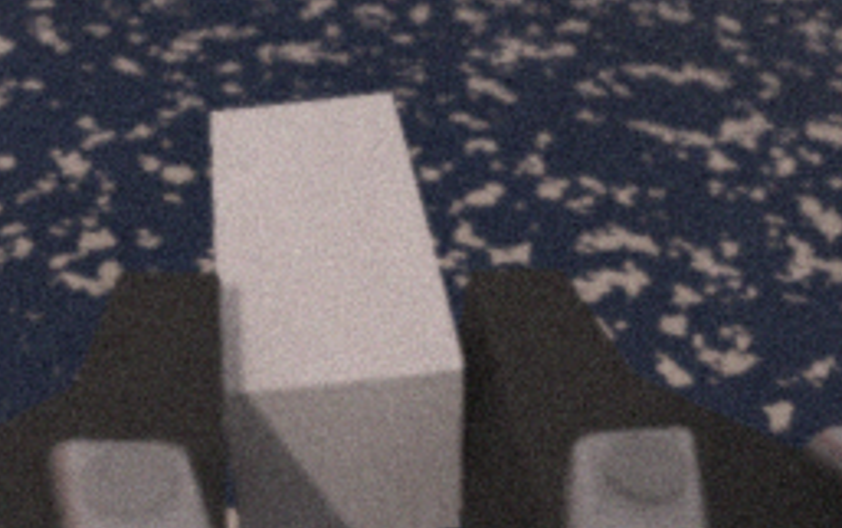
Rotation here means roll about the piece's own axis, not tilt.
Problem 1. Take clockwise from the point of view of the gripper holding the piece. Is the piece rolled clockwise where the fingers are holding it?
No
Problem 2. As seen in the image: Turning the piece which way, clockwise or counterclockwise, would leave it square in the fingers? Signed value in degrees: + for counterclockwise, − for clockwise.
-7
